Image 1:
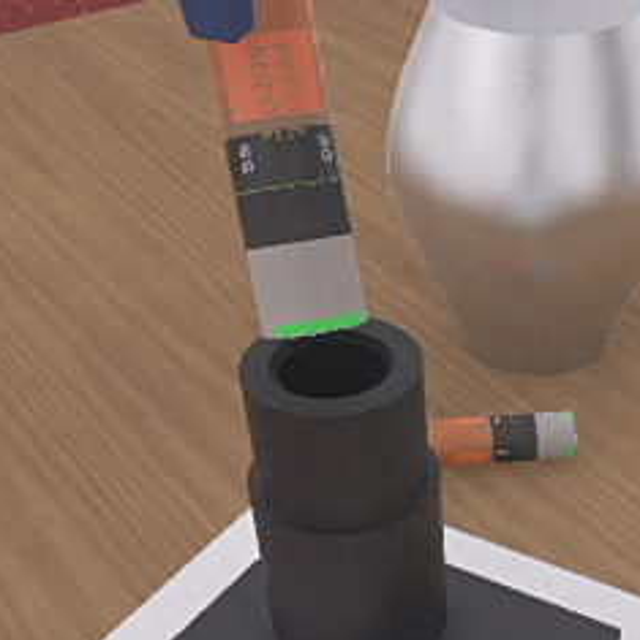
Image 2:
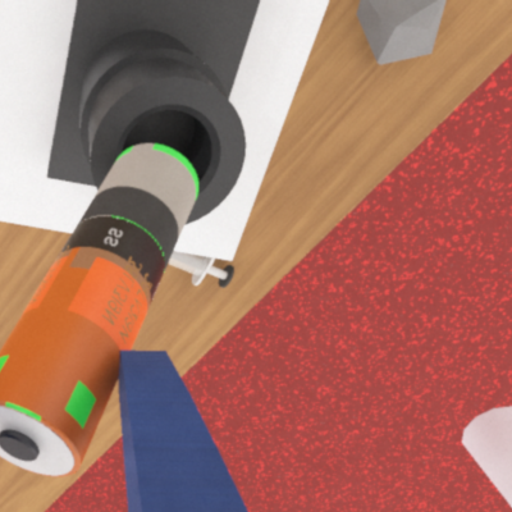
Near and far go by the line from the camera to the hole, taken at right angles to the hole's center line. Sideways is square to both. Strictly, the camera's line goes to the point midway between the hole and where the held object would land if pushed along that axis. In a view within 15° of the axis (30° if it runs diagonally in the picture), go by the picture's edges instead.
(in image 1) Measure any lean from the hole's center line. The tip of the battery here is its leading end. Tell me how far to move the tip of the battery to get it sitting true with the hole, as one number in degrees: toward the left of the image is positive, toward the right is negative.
4.2°

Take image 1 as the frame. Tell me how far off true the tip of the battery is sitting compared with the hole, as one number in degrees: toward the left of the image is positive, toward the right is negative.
-4.2°

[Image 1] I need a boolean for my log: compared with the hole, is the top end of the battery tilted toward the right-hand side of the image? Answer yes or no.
no

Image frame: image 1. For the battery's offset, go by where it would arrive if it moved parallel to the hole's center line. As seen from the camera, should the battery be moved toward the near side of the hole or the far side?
near

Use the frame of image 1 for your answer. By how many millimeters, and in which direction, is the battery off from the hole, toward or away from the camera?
4.2 mm away from the camera

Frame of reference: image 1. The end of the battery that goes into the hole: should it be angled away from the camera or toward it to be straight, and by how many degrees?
Away from the camera, 27.4°

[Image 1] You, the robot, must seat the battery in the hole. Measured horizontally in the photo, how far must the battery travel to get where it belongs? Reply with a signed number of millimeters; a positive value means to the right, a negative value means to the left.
+2.0 mm

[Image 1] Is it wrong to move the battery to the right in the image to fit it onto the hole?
No
